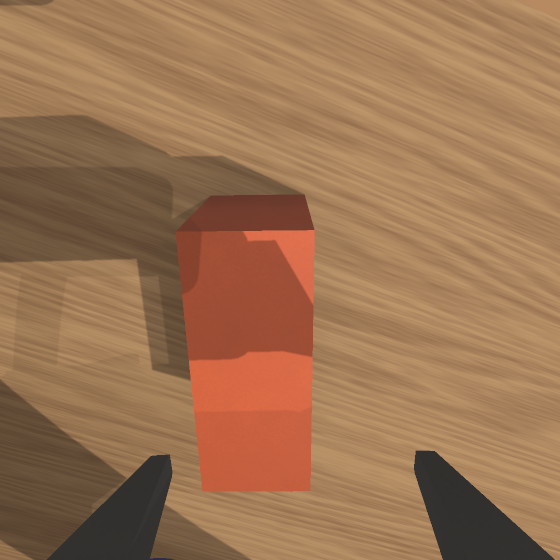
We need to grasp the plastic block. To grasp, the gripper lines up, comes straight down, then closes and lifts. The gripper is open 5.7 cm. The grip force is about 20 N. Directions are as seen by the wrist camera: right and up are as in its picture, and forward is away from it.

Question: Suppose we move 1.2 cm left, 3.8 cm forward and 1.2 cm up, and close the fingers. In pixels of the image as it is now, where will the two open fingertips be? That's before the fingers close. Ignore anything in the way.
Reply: (165, 374) and (341, 371)

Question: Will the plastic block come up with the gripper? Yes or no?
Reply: Yes

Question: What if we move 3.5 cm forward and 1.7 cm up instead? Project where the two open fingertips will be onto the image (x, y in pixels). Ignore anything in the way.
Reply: (199, 363) and (379, 359)

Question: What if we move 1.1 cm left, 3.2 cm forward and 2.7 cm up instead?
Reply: (162, 332) and (346, 328)
